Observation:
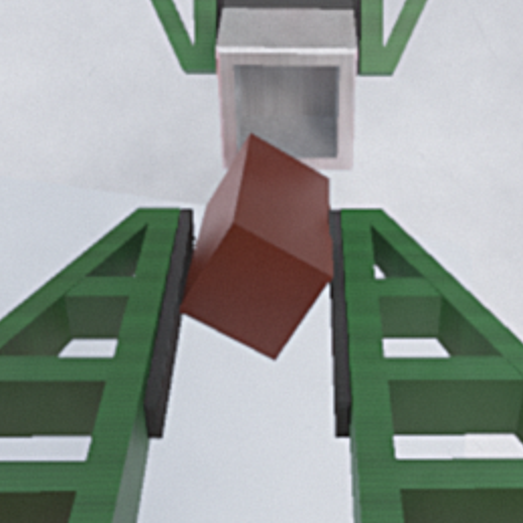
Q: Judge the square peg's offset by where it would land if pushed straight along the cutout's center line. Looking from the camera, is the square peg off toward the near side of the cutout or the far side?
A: Far side

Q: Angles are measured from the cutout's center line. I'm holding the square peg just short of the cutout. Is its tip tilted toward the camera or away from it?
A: Away from the camera.

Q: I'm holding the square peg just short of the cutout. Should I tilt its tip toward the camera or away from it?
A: Toward the camera.

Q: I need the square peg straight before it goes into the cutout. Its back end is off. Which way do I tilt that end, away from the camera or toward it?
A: Away from the camera.

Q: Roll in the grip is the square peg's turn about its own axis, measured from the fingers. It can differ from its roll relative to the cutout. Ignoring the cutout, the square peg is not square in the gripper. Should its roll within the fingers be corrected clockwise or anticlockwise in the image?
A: Anticlockwise

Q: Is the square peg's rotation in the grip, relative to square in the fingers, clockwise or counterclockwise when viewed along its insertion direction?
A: Clockwise

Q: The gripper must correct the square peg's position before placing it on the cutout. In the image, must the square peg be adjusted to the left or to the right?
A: To the right

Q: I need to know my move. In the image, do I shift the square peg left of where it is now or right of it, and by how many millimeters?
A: Right of it, 2 mm

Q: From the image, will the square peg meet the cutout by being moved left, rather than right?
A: No

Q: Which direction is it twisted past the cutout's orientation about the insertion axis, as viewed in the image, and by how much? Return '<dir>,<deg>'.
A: clockwise,30.7
